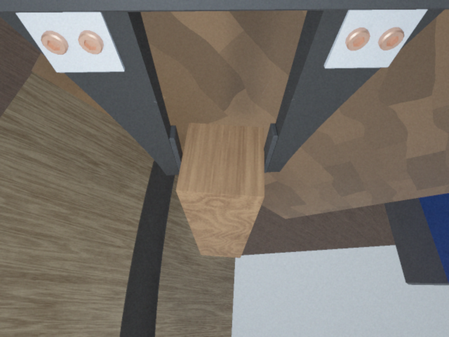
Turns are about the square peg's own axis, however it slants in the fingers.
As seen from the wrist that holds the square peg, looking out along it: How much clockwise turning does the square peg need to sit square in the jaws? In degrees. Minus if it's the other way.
-7

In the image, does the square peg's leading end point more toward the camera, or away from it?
Away
